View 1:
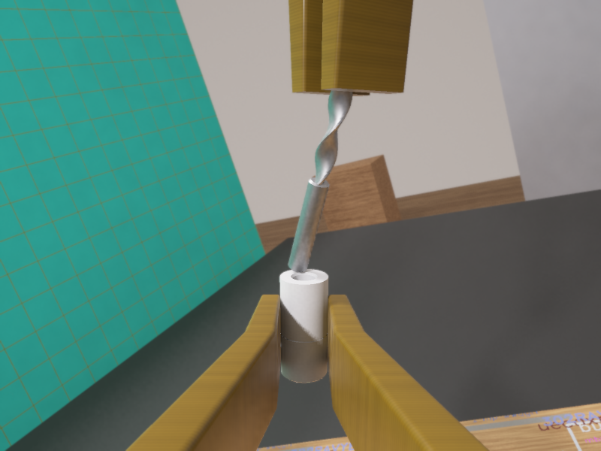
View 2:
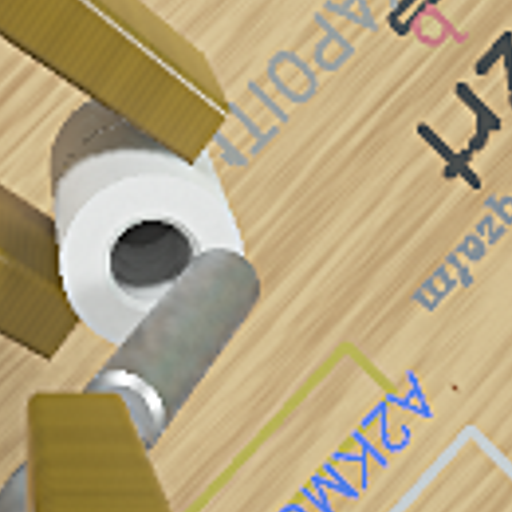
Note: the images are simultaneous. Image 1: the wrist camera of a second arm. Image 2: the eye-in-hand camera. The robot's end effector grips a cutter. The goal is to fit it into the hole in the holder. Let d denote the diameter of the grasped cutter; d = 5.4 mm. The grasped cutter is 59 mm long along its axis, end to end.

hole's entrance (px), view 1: (304, 276)
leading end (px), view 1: (297, 267)
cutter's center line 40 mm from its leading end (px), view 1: (332, 128)
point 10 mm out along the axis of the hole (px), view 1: (304, 239)
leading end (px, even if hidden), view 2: (224, 282)
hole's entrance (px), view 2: (152, 263)
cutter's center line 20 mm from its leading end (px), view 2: (147, 380)
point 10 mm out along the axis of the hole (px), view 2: (163, 306)
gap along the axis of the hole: 0.8 mm
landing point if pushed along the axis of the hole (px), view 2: (222, 279)
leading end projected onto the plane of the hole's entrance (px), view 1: (297, 270)
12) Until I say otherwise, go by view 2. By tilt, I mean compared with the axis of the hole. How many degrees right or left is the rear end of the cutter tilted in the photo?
19° left.
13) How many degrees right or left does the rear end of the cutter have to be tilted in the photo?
19° right.
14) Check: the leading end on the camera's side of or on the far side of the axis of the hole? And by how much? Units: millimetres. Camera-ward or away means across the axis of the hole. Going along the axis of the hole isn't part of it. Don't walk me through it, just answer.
far side, 2.6 mm
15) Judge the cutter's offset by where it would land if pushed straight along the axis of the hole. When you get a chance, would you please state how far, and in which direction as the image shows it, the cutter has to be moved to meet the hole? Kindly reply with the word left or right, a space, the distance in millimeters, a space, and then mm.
left 4.4 mm
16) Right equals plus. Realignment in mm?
-4.4 mm
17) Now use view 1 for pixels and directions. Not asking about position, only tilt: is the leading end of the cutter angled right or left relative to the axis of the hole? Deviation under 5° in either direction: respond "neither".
left
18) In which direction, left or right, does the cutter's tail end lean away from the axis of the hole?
right
